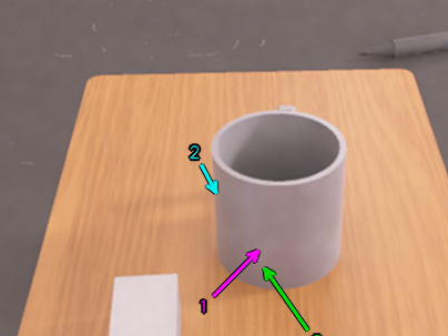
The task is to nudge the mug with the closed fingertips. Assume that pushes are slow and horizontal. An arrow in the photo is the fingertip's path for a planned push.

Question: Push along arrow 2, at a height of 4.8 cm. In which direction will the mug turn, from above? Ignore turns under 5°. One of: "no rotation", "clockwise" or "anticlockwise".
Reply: anticlockwise
